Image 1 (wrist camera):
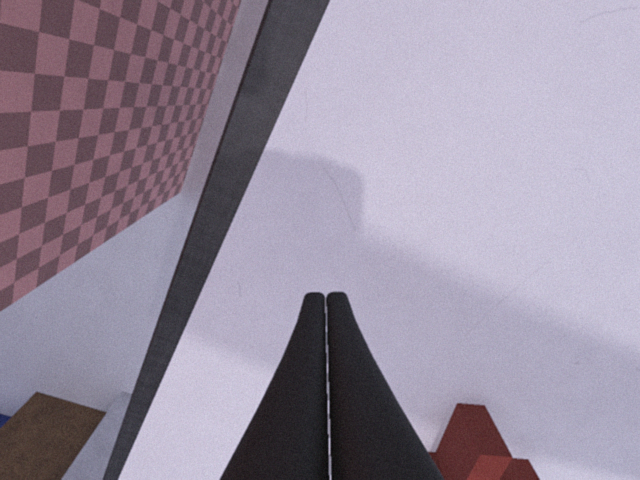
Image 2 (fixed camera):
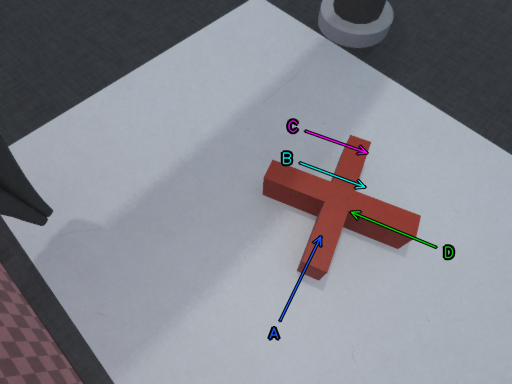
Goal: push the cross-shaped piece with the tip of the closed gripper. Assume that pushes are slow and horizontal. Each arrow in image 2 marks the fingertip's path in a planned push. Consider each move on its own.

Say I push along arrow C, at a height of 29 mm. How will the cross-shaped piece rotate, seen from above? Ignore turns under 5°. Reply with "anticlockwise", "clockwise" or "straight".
clockwise

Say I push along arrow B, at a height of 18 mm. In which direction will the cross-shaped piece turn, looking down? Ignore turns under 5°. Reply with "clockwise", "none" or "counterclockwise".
clockwise

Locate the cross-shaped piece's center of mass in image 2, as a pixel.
(335, 204)
